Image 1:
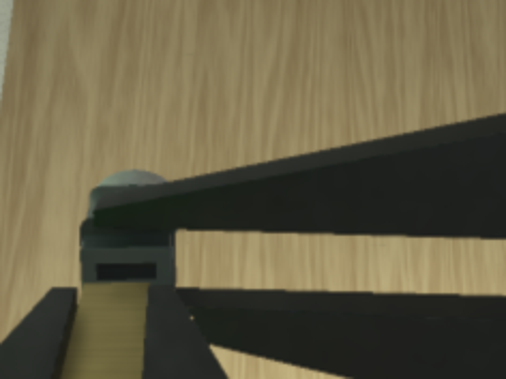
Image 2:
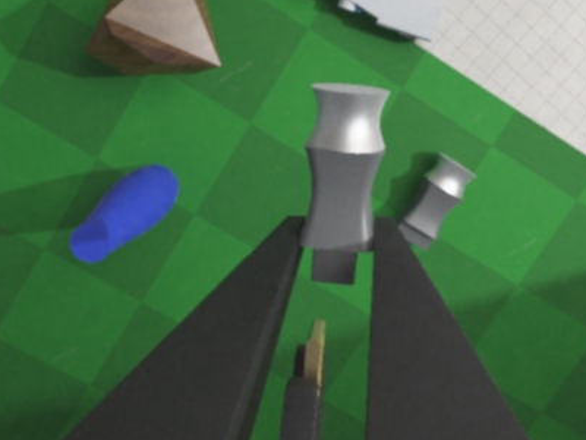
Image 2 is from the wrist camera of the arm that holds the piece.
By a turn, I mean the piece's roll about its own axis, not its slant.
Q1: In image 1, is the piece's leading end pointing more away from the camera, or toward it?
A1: Toward
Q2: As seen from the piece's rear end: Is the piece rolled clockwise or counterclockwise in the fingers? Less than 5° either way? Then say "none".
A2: none
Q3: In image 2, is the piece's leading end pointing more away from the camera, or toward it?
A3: Away
